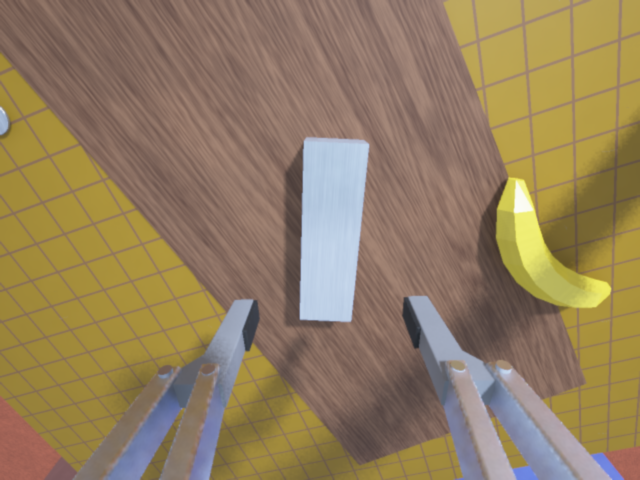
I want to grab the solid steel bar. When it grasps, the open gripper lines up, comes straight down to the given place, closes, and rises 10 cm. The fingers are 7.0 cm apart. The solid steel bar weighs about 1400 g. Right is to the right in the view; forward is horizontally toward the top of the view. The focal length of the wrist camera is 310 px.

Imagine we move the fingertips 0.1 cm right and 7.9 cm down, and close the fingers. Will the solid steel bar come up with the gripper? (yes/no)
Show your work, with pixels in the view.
Open fingertips: [281, 244] and [378, 242]
Their height above the table: 3.3 cm
Way in: clear.
Between the pads: nothing. They close 0.4 cm short of it.
Answer: no

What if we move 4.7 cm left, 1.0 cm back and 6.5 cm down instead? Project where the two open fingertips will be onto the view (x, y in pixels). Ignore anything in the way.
[211, 264] and [311, 262]

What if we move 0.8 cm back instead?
[260, 321] and [401, 319]

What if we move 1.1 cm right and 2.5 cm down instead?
[287, 282] and [412, 280]

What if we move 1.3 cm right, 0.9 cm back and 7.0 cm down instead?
[297, 261] and [397, 259]
